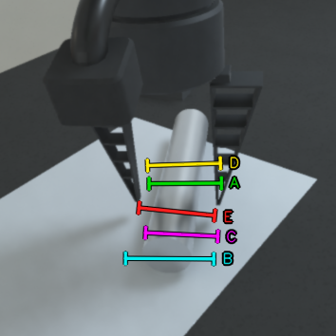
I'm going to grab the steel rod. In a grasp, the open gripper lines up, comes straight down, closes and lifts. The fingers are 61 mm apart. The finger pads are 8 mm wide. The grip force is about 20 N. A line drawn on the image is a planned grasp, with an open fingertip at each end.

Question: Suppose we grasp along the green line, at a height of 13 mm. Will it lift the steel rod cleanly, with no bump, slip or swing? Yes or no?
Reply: Yes
